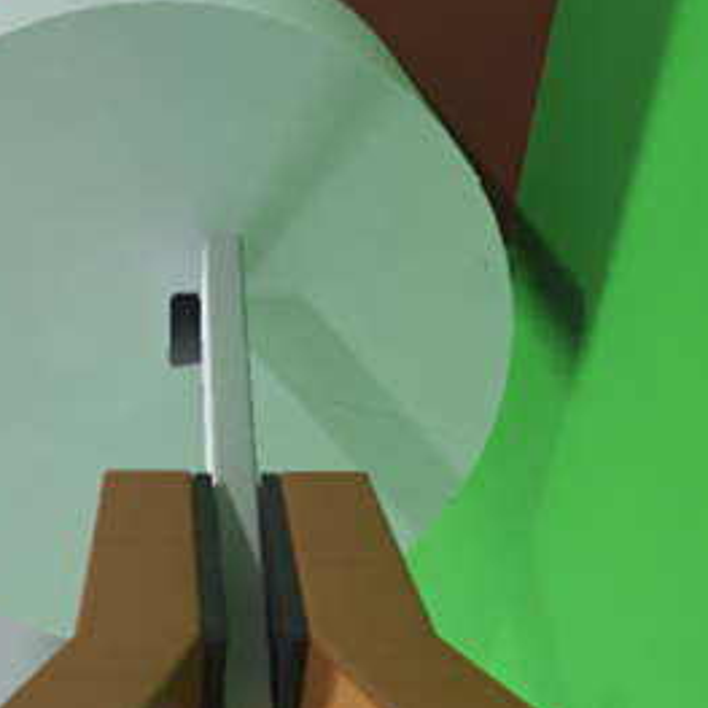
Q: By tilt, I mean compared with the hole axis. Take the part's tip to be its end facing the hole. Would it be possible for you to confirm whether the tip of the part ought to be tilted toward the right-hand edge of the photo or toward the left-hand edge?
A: It ought to be tilted toward the left-hand edge.
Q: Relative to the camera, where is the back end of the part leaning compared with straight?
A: Away from the camera
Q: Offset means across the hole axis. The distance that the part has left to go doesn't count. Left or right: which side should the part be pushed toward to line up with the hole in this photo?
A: left
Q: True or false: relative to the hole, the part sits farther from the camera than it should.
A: False
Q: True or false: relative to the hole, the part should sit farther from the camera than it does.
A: True
